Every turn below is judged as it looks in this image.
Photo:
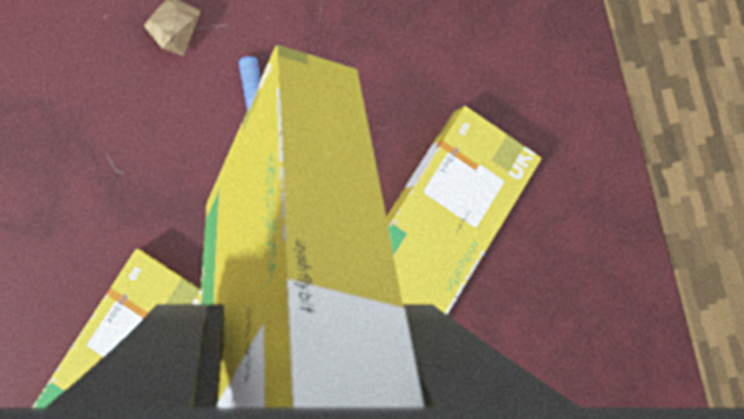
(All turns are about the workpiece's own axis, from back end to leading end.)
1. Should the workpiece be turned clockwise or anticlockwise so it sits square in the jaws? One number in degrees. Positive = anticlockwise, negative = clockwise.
20
